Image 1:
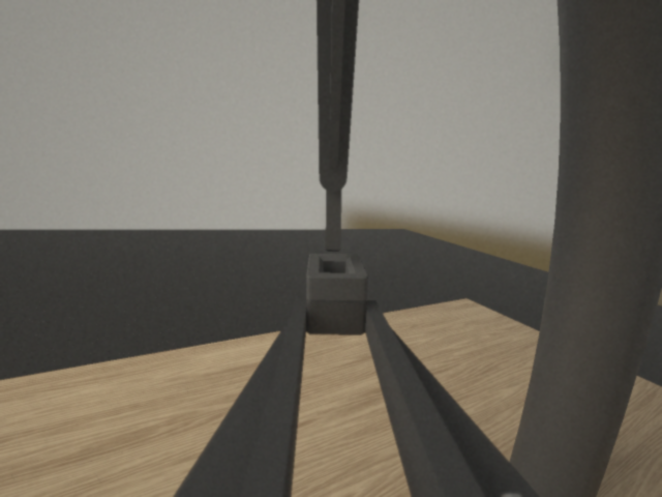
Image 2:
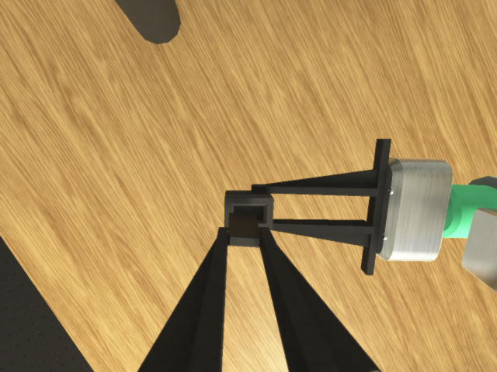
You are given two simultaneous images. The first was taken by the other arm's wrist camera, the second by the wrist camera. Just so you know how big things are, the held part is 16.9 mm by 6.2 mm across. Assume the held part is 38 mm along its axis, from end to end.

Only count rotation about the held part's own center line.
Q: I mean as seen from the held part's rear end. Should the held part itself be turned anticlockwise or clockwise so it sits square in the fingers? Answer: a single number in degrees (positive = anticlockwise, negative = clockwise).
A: 3.7
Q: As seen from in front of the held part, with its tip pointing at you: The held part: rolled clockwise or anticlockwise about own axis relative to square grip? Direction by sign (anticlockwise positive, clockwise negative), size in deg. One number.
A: 3.7
